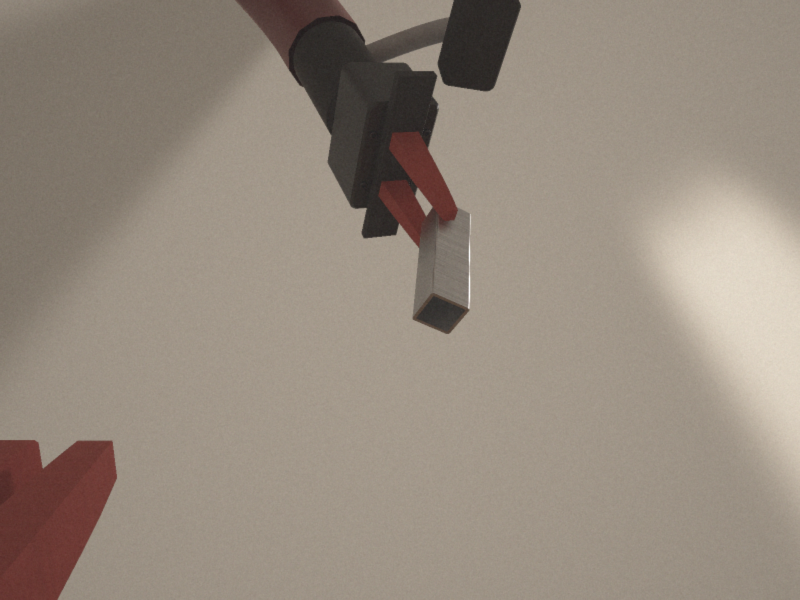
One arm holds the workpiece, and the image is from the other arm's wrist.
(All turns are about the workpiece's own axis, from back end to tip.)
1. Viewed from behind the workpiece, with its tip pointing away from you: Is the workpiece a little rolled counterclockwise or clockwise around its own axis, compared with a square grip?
Counterclockwise
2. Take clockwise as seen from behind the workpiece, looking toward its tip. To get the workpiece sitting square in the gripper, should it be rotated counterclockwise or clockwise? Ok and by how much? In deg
16° clockwise
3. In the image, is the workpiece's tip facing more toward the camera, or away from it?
Toward
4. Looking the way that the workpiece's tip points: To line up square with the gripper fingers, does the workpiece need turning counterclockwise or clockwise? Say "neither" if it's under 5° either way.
Clockwise
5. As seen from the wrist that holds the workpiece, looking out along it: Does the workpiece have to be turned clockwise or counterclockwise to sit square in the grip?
Clockwise
